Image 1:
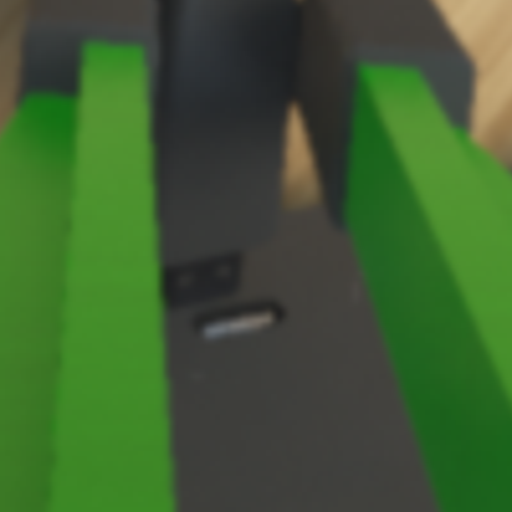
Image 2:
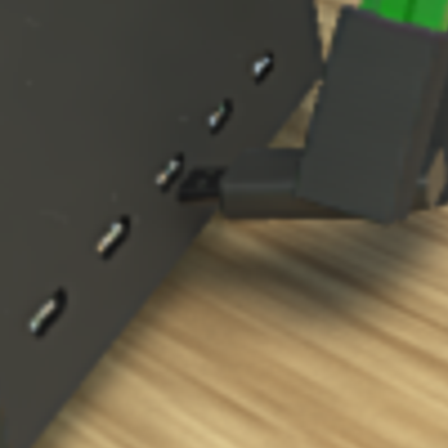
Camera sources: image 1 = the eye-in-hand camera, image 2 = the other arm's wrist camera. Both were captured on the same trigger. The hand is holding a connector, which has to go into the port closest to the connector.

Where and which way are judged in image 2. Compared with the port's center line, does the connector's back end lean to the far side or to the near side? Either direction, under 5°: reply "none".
none
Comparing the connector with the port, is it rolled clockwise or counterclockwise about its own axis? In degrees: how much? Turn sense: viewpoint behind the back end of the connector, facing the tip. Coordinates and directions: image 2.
0°
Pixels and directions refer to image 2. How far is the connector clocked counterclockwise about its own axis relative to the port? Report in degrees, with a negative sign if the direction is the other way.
0
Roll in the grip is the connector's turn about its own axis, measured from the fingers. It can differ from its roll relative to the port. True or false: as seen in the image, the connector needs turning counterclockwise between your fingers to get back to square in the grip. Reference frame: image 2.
False
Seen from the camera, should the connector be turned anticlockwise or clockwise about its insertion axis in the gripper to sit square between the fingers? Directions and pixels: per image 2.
Clockwise
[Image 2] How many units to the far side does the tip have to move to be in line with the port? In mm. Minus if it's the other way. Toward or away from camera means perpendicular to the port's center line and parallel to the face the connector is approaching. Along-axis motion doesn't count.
-4.0
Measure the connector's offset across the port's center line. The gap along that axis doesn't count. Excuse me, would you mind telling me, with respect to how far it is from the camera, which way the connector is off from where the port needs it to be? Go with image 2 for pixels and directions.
Too far from the camera
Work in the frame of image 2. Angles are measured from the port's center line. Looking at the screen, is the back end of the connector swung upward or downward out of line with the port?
upward
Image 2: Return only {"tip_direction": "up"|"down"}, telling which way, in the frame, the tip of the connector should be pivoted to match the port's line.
{"tip_direction": "up"}
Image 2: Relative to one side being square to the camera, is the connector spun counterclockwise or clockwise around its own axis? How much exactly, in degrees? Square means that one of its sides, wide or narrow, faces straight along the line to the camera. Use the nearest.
Unclear from this view: probably between 18° counterclockwise and 53° counterclockwise. I'd look again from closer, or from another side.
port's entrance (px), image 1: (239, 317)
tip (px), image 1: (196, 295)
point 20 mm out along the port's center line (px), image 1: (265, 128)
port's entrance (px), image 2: (172, 172)
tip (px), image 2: (185, 185)
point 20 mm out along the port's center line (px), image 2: (312, 174)
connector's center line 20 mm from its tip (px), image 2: (325, 182)
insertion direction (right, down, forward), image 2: [-0.99, -0.01, 0.15]
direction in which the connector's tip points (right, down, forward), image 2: [-0.99, 0.03, 0.13]
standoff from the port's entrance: 0.3 mm
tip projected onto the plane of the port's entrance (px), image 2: (183, 185)
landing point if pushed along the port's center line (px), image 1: (196, 298)
